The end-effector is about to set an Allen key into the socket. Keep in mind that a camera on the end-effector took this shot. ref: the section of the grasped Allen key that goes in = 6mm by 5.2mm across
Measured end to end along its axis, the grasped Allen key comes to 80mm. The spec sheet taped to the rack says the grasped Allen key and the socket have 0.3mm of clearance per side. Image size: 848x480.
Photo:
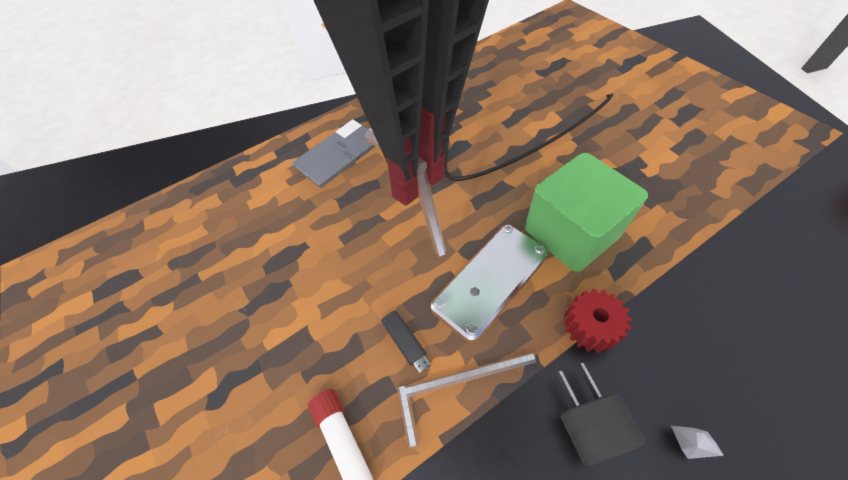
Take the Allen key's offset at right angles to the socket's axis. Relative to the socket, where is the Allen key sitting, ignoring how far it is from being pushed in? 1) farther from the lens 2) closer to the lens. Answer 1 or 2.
1

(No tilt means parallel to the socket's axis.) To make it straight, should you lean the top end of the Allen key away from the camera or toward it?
away

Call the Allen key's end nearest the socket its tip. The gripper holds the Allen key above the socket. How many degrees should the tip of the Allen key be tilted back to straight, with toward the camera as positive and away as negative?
+5°

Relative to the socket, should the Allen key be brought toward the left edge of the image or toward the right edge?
It should be brought toward the right edge.

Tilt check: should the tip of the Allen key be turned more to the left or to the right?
left

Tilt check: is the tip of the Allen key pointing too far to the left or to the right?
right
